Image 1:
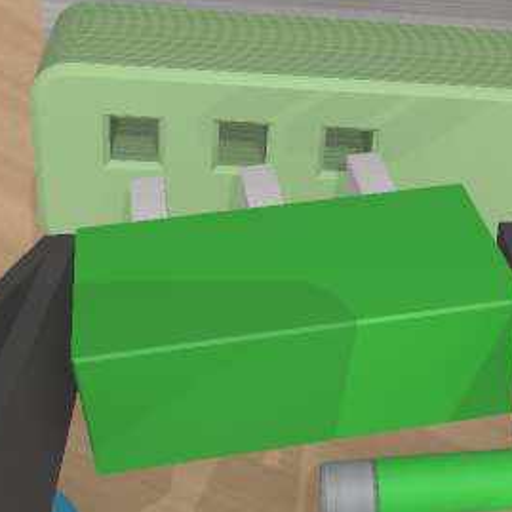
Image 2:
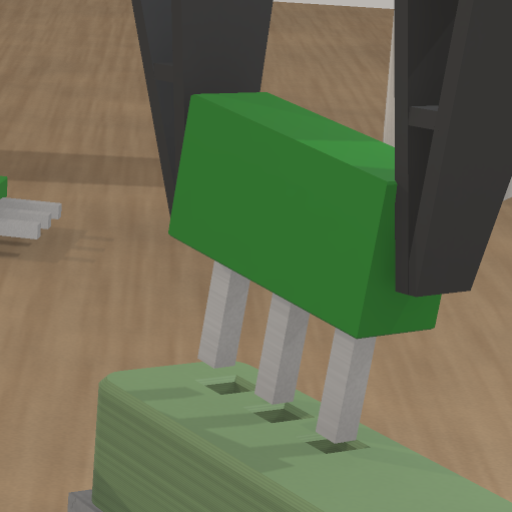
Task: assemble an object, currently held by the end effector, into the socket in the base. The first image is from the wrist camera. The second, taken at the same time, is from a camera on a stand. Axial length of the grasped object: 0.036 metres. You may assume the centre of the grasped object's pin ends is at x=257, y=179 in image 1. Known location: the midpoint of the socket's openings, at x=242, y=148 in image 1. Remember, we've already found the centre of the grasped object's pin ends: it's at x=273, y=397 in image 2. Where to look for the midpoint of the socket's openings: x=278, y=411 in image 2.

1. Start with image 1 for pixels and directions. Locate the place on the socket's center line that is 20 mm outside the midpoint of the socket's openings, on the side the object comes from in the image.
x=242, y=253
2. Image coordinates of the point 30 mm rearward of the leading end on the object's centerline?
x=299, y=347
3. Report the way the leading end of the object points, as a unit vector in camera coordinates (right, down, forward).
[-0.19, -0.57, 0.80]
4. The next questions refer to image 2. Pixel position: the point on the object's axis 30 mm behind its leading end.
x=314, y=176
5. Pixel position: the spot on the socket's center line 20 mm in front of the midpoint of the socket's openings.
x=290, y=263
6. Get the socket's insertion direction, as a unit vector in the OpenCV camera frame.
[-0.06, 0.98, 0.19]
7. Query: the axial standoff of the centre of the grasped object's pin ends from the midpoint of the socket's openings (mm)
2.8 mm
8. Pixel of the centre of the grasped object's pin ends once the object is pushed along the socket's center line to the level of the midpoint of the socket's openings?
x=272, y=417
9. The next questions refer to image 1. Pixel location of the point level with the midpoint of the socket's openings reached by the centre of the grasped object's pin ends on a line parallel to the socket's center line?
x=257, y=166
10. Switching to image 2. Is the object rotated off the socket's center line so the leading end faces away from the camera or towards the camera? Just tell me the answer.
Away
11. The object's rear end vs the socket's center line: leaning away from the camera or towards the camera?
Towards
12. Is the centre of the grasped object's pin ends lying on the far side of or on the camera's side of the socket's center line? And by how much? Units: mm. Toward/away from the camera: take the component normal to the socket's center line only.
Camera's side, 2.7 mm
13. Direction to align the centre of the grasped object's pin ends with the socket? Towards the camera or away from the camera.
Away
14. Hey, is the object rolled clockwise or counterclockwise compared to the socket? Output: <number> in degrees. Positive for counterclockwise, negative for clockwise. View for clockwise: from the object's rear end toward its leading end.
+7
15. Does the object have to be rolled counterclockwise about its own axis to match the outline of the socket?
No
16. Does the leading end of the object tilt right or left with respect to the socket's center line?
Left
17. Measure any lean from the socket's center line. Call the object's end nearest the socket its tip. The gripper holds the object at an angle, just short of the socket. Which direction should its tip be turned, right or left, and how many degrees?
Right, 6 degrees
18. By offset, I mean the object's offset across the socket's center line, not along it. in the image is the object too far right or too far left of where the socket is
too far left
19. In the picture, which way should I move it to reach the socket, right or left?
right
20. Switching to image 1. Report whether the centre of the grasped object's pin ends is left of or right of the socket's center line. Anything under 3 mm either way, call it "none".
none
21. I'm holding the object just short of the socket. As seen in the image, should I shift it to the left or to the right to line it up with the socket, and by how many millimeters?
To the left, 1.6 mm
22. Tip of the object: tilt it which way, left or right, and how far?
6° to the right
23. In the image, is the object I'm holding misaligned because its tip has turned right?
No
